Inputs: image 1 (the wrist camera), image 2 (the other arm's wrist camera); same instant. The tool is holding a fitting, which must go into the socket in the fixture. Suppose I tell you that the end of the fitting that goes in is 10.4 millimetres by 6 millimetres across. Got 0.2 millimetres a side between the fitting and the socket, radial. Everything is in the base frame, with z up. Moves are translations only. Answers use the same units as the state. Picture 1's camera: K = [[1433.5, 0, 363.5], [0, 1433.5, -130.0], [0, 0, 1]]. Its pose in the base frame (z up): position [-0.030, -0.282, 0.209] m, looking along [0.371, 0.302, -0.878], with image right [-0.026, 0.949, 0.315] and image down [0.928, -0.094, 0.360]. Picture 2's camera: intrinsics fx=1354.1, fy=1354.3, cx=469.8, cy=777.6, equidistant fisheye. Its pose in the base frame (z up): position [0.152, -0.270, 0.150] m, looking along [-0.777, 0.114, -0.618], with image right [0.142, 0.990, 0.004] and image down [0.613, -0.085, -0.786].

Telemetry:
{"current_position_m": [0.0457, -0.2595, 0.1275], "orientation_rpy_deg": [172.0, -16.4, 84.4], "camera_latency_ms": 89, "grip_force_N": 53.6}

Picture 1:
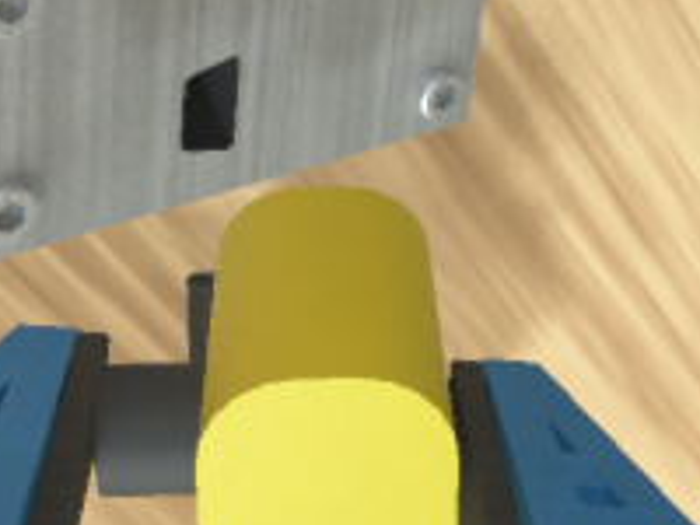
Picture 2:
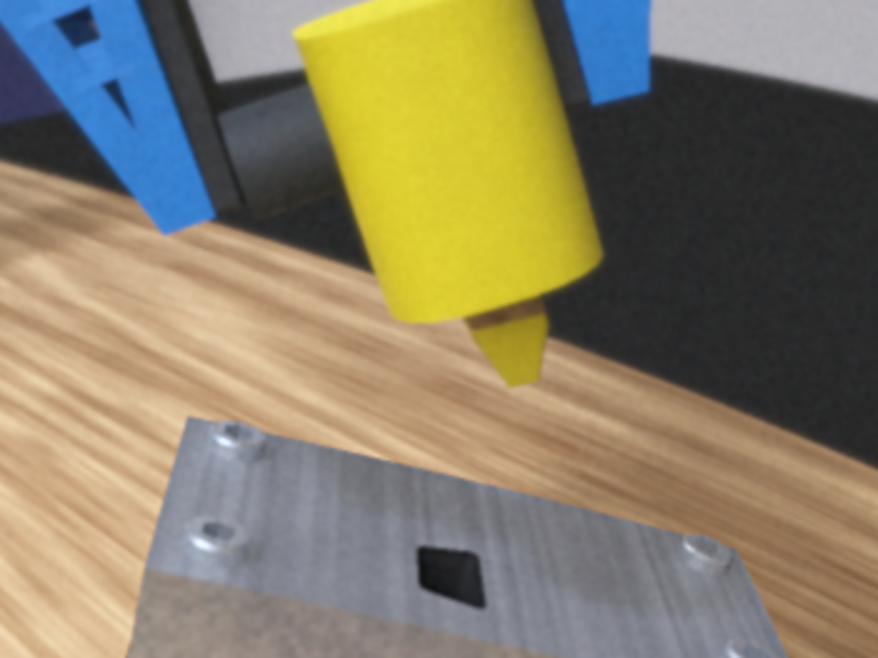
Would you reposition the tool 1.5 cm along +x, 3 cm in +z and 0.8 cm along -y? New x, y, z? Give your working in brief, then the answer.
Now at [0.0457, -0.2595, 0.1275]
Move by [0.0150, -0.0080, 0.0300]
x: 0.0457 + 0.0150 = 0.0607
y: -0.2595 - 0.0080 = -0.2675
z: 0.1275 + 0.0300 = 0.1575
Answer: [0.0607, -0.2675, 0.1575]
